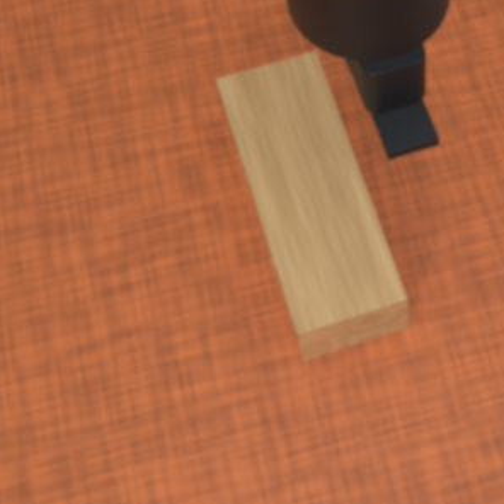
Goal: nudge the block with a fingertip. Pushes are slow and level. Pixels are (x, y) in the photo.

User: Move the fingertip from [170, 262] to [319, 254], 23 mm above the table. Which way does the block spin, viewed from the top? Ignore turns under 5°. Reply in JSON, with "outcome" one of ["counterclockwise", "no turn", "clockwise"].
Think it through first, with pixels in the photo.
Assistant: In the photo, it goes mostly right.
The center of mass is at [310, 200]. Projected to the push's height, it's at [308, 192].
The push's line passes below the center of mass.
Pushing right, below the center of mass, turns it counterclockwise.
Answer: {"outcome": "counterclockwise"}
